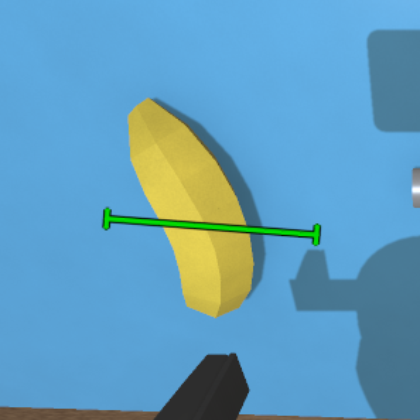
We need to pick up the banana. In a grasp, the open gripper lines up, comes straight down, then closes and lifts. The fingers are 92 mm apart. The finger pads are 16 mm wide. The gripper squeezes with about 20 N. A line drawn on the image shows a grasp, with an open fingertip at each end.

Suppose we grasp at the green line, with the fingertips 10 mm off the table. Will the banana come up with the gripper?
Yes
